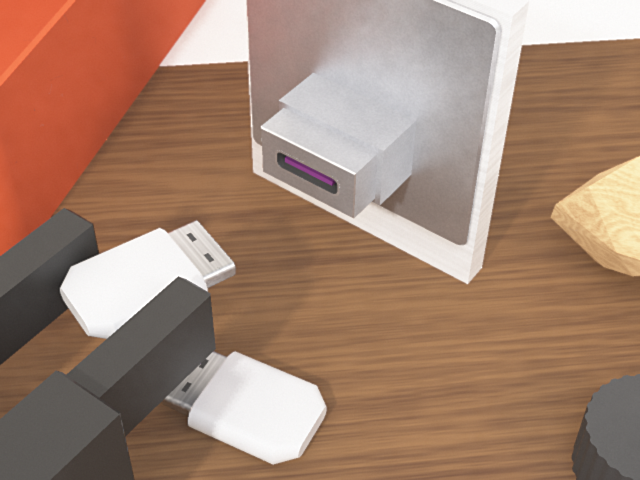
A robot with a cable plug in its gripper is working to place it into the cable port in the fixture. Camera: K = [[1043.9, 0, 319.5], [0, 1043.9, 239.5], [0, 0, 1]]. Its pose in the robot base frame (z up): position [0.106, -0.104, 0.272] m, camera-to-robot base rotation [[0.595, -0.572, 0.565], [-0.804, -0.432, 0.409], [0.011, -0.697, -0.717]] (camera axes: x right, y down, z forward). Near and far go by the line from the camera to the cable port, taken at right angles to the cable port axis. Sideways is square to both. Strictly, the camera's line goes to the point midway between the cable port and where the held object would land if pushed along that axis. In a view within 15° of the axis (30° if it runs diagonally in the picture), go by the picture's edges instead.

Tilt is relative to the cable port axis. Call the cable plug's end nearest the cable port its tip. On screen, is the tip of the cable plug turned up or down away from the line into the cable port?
down
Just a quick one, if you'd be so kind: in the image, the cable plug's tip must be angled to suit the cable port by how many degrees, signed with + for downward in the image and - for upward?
-16°
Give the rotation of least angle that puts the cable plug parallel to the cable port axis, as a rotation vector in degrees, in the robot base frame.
[0, -1, 19]
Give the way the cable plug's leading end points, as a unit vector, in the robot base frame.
[0.95, -0.32, -0.02]
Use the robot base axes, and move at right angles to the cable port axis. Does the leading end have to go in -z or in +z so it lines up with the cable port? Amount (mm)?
+z, 8 mm
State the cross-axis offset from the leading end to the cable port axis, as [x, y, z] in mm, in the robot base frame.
[0.0, -7.1, 7.9]
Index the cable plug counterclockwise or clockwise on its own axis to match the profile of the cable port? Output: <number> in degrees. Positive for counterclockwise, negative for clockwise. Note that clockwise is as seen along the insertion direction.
0
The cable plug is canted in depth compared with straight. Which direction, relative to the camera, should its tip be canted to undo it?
Away from the camera
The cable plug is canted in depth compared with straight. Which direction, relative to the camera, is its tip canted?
Toward the camera
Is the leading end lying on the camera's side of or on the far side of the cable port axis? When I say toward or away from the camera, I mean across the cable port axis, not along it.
Far side
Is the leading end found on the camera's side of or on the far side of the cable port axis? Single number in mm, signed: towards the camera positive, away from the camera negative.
-10
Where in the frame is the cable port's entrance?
(306, 173)
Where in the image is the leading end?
(215, 247)
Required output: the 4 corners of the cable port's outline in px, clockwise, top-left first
(276, 150), (337, 181), (337, 196), (277, 165)
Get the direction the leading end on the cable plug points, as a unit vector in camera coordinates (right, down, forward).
[0.82, -0.39, 0.42]
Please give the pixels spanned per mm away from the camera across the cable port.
1.9
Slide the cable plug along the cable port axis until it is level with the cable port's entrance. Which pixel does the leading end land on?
(289, 182)
